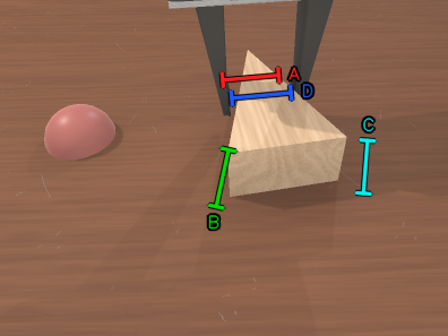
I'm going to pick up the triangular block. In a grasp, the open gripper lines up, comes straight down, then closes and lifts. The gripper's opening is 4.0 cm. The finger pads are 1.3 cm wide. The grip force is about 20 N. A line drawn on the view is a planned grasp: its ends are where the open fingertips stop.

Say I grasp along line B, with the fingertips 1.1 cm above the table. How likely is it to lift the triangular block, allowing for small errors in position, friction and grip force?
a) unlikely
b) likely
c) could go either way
a
